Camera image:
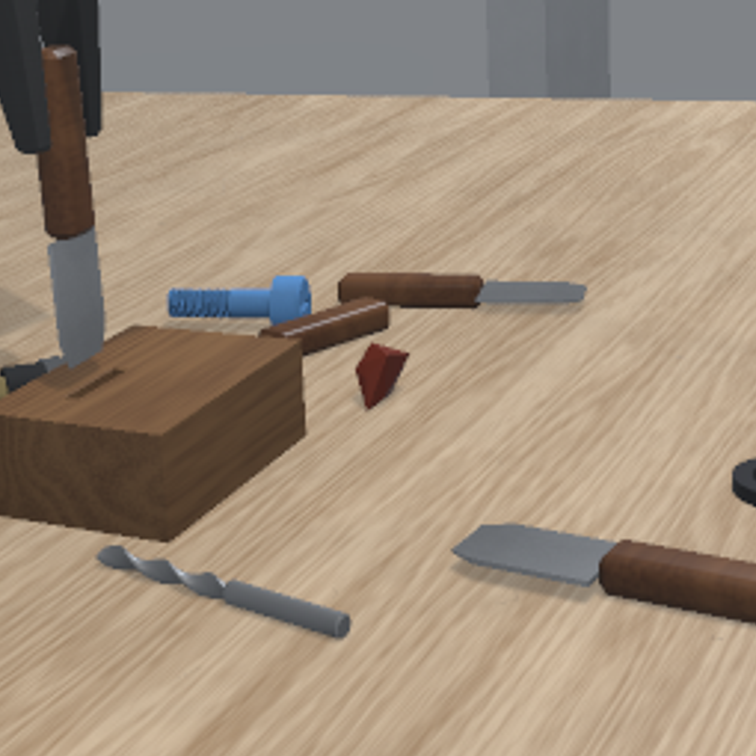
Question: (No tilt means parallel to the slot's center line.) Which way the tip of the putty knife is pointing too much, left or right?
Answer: It points too much to the right.
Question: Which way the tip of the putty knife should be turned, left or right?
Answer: It should be turned to the left.
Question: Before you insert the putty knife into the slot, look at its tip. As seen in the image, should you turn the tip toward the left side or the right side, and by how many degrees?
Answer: The left side, 1.6 degrees
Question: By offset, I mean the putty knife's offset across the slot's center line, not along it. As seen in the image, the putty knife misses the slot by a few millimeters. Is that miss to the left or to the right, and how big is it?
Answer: To the left, 2.3 mm
